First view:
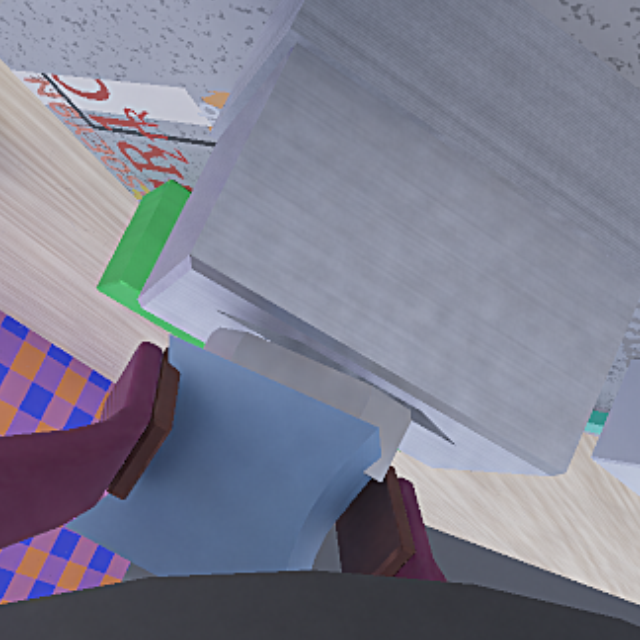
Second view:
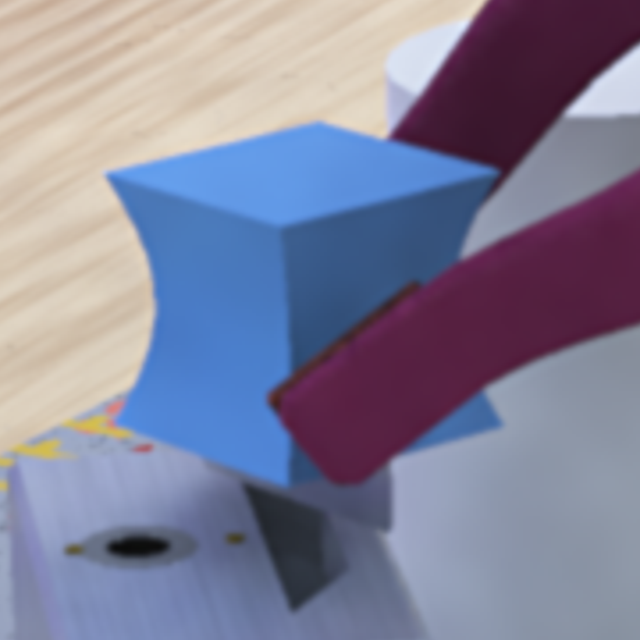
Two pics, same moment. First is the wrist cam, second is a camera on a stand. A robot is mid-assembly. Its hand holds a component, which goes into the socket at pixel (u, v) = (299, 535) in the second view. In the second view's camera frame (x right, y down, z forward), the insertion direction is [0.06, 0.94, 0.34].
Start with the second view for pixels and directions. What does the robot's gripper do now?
Swing the component's tail end 2.1 deg nearer to the camera, pivoting on its leading end. Roll it 31.2 deg clockwise, as seen from its tail end. Move the component 7.3 mm nearer to the camera. Then guide it straight in.
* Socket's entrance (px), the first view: (350, 378)
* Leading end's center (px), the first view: (310, 362)
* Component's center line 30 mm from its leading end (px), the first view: (209, 559)
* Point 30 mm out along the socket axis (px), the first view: (261, 572)
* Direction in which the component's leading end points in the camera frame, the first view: [0.46, -0.88, 0.14]
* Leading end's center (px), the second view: (309, 496)
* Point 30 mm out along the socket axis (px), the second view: (291, 253)
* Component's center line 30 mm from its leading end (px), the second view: (301, 213)
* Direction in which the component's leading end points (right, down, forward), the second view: [0.06, 0.95, 0.31]
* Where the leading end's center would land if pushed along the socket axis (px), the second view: (310, 509)
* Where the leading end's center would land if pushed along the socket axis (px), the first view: (315, 353)
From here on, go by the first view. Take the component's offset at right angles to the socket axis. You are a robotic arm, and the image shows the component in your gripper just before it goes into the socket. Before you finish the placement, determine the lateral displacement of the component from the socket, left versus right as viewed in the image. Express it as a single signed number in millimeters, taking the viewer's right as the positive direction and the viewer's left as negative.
-6.0 mm
